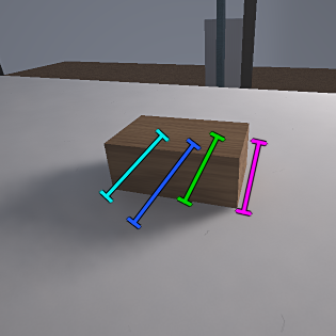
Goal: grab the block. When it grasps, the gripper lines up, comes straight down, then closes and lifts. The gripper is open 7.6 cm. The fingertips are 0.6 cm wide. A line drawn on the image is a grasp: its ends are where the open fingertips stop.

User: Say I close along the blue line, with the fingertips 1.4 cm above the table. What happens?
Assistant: A finger hits the block on the way in.
